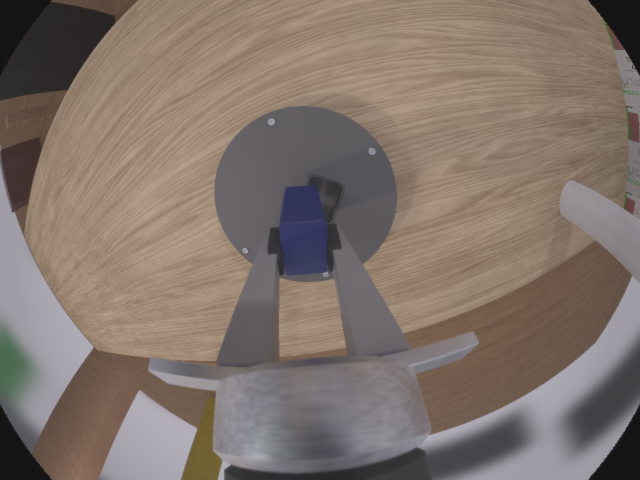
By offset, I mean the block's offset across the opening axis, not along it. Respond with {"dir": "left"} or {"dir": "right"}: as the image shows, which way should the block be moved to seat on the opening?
{"dir": "right"}

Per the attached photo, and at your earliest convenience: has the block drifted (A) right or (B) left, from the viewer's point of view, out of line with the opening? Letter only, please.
B

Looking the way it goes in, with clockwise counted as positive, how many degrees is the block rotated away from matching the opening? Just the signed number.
-18.1

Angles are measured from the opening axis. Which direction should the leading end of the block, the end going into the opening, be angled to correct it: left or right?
right

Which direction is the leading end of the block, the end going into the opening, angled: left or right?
left
